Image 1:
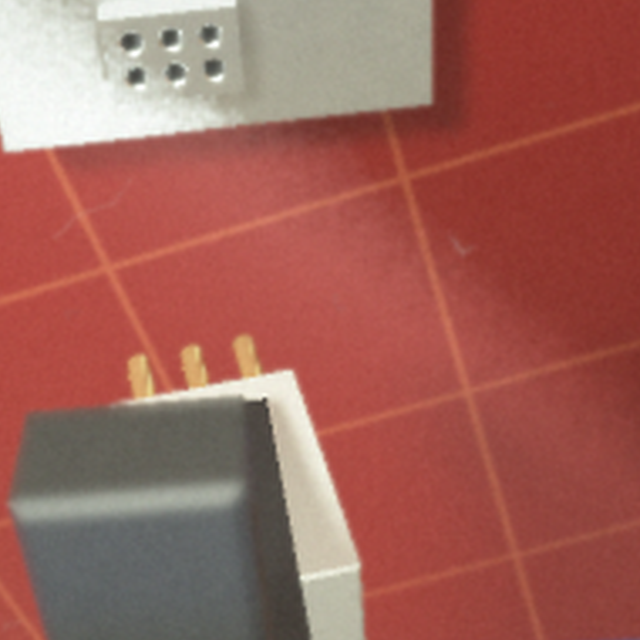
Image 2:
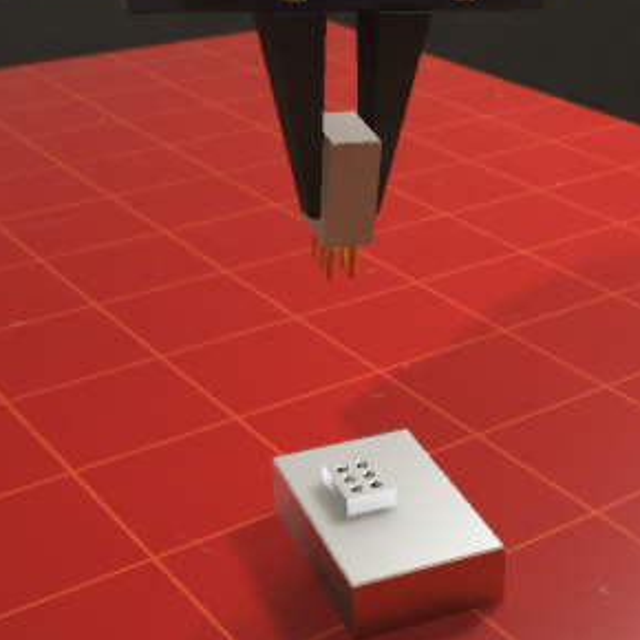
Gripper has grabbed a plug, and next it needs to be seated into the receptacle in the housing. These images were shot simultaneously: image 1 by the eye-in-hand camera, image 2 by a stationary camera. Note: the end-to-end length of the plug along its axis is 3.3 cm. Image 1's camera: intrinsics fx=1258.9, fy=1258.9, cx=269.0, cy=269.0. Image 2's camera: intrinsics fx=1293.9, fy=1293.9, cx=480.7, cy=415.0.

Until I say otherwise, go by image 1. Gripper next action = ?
Swing the plug's rear end 6° to the left and 5° away from the viewer, pivoting on its tip. Move the plug 3.9 mm toward the viewer. Then push it straight in.
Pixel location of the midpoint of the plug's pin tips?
(194, 374)
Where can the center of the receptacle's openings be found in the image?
(173, 56)
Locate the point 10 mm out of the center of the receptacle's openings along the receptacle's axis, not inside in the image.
(175, 95)
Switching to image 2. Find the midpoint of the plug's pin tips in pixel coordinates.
(333, 266)
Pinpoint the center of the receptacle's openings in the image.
(358, 476)
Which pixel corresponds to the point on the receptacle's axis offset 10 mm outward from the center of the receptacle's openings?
(357, 441)
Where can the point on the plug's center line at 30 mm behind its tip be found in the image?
(342, 139)
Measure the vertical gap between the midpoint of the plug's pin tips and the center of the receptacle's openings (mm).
56.3 mm
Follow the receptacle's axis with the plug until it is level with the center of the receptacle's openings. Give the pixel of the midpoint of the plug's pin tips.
(343, 479)
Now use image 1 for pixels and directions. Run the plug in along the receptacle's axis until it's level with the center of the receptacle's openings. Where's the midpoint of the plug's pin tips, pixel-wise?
(176, 83)
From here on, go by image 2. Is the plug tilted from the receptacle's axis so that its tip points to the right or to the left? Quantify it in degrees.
Left, 6°
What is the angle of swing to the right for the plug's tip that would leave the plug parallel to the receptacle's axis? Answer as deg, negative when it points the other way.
6
